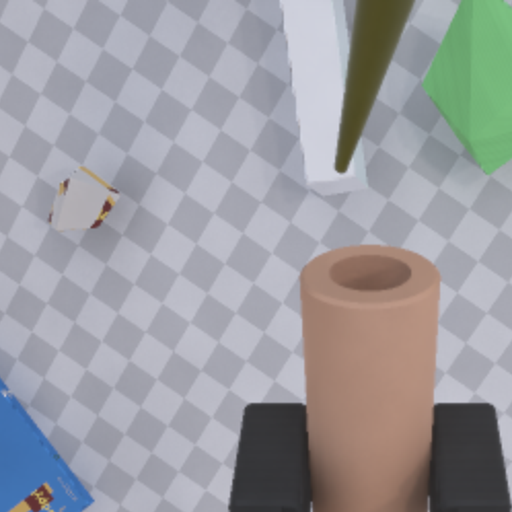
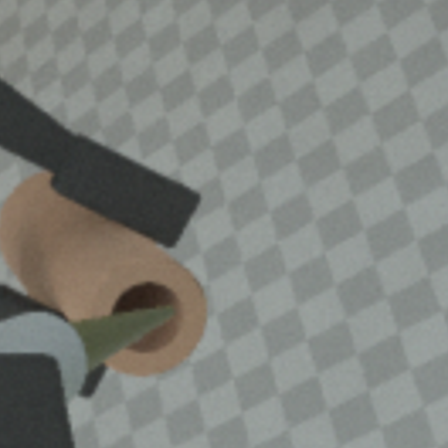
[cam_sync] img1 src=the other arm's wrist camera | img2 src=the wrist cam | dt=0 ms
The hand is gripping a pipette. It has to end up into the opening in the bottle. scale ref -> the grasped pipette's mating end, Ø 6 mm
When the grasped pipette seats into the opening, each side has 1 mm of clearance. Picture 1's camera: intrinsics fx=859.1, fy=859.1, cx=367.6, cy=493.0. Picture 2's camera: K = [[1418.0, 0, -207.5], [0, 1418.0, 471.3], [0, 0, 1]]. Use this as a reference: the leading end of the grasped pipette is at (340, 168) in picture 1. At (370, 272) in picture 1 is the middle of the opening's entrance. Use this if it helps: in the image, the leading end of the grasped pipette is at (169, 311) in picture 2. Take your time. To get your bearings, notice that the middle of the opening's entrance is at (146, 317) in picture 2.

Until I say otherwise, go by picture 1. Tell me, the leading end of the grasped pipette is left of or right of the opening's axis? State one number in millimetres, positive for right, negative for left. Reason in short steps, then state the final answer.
Leading end at (340, 168), opening at (370, 272)
Gap along the axis ≈ 10.5 mm
Pushed straight in, it lands at (343, 278)
Its miss has a component of 27.2 px left
Scale that way ≈ 10.35 px/mm
Offset = 27.2 / 10.35 = 2.6 mm
Answer: -2.6

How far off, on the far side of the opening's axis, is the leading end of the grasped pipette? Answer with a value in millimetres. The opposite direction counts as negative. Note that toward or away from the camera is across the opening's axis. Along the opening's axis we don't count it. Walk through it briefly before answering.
Picture 1: leading end at (340, 168), opening at (370, 272)
Picture 2: leading end at (169, 311), opening at (146, 317)
Let g be the gap along the axis, d the offset away from picture 1's camera, and s the offset to the right in picture 1
s ≈ -2.6 mm
In picture 1 it looks 8.9 mm out along the axis: 0.91 g + 0.42 d + 0.01 s = 8.9
In picture 2 it looks 1.2 mm out along the axis: 0.3 g + 0.9 d + 0.31 s = 1.2
Solving: g = 10.4 mm, d = -1.2 mm
Answer: -1.2

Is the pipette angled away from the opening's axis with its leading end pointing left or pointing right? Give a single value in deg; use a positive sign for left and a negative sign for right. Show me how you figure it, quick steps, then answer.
Leading end at (340, 168)
10 mm back along its center line: (363, 82)
If it were straight, that would be at (338, 42)
The difference has a component of 24.8 px right
At about 12.63 px/mm, that's 24.8 / 12.63 = 2.0 mm
Its back end leans asin(2.0 / 10) = 12° that way, so its leading end points left
Answer: 12

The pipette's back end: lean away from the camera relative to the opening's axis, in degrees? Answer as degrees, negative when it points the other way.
-32
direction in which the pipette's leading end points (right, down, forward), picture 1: [-0.20, 0.31, 0.93]
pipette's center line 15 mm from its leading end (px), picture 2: (113, 333)
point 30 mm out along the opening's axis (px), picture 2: (217, 387)
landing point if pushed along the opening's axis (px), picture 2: (147, 291)
